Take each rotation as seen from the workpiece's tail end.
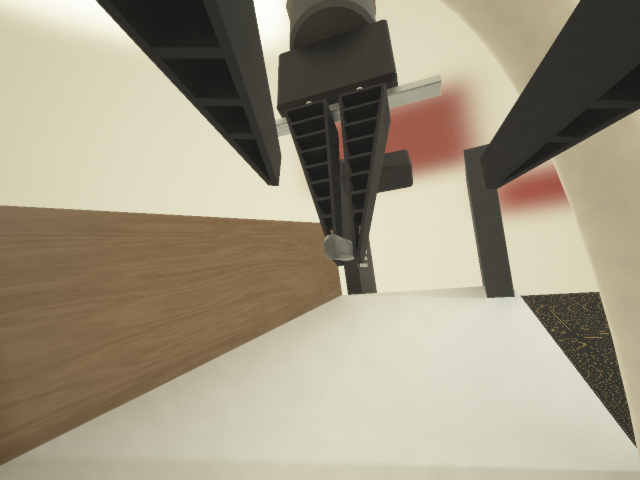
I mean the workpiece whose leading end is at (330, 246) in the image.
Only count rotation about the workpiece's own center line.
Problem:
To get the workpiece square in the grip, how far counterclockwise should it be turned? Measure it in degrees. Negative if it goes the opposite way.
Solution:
-6.0
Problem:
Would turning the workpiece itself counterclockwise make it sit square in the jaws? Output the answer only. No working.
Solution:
no
